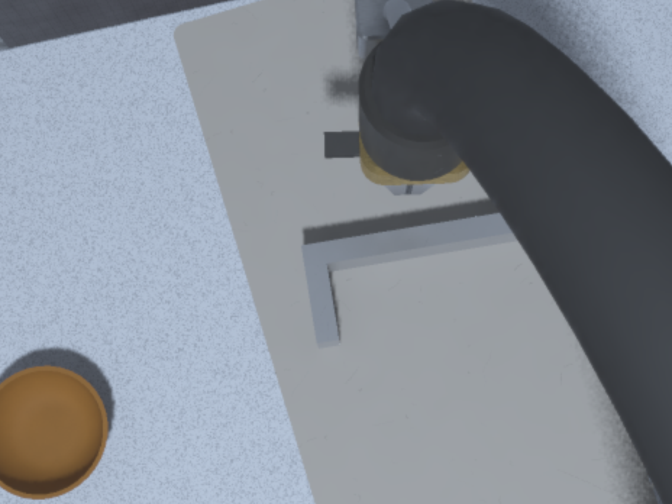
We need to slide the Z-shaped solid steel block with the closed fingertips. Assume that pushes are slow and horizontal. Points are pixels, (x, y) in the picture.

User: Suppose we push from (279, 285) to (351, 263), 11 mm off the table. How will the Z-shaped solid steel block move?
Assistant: It slides along with almost no turn.

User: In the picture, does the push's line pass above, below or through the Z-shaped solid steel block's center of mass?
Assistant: Through it

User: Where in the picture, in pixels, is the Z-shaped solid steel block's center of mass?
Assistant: (422, 241)

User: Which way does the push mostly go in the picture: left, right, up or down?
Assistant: right
